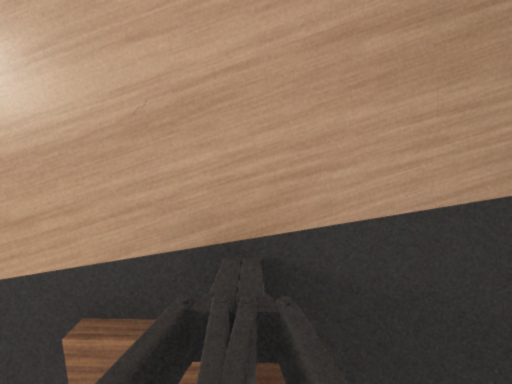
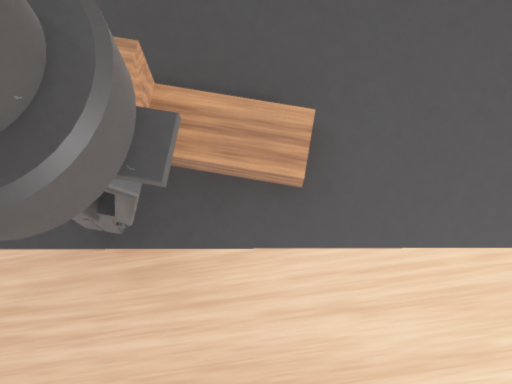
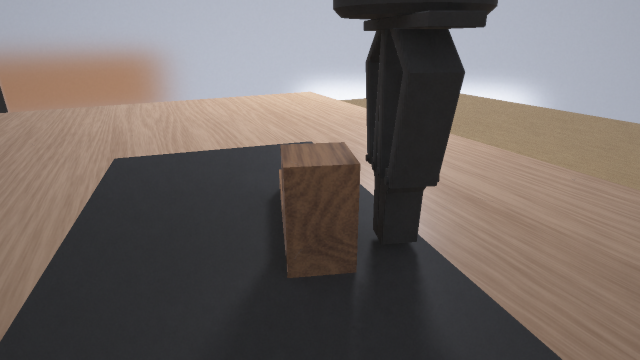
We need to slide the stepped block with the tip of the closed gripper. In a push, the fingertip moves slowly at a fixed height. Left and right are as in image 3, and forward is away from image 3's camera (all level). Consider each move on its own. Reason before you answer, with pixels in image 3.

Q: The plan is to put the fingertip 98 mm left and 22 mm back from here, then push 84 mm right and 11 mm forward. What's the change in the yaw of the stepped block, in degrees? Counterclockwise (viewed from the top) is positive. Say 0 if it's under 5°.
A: Center of mass: (312, 203)
Path: (231, 254) to (374, 243)
Looking along the push, its line passes 23 mm right of the center of mass.
Pushing on the right turns it counterclockwise.
Answer: 44

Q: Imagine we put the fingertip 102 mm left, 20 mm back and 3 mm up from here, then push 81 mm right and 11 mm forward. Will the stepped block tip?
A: Center of mass: (312, 203)
Path: (223, 248) to (361, 238)
The push is 7 mm up, and the edge of the base is 21 mm past the center of mass.
Tipping takes table friction over about 3.0, and most tables have less.
Answer: No

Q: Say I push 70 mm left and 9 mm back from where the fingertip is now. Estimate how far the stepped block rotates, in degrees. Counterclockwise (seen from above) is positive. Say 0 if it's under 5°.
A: Center of mass: (312, 203)
Path: (394, 235) to (281, 243)
Looking along the push, its line passes 14 mm left of the center of mass.
Pushing on the left turns it clockwise.
Answer: -34

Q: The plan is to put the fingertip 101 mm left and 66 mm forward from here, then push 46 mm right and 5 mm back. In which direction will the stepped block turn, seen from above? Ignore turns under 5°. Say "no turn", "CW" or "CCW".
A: Center of mass: (312, 203)
Path: (251, 193) to (310, 195)
Looking along the push, its line passes 53 mm left of the center of mass.
Pushing on the left turns it clockwise.
Answer: CW

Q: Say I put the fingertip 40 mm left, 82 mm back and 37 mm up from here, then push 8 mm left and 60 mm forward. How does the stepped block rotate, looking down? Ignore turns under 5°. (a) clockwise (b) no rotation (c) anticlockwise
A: Center of mass: (312, 203)
Path: (337, 255) to (317, 194)
Looking along the push, its line passes 1 mm left of the center of mass.
That leaves almost no lever to turn it.
Answer: b

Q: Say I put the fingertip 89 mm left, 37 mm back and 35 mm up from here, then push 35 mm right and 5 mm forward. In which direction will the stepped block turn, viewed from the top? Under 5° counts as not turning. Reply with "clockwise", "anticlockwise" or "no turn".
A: Center of mass: (312, 203)
Path: (235, 210) to (305, 206)
Looking along the push, its line passes 39 mm right of the center of mass.
Pushing on the right turns it counterclockwise.
Answer: anticlockwise
